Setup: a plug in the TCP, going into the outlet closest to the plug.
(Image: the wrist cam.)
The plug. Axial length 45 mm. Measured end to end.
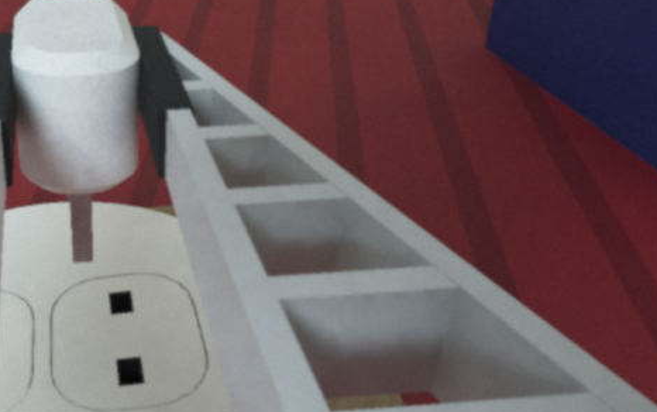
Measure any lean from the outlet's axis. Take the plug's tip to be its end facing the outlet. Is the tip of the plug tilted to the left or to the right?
The tip is tilted to the left.
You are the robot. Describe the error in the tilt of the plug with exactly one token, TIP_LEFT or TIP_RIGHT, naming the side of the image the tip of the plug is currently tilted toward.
TIP_LEFT
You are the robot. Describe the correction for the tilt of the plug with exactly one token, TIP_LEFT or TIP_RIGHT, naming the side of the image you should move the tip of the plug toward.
TIP_RIGHT
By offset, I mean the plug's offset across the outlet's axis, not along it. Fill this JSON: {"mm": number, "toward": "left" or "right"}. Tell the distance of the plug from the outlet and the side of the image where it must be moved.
{"mm": 7.2, "toward": "right"}
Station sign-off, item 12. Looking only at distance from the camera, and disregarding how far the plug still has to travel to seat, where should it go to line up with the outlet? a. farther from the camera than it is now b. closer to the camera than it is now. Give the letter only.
b
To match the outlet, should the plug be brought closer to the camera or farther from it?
Closer
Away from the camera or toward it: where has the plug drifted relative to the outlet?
Away from it
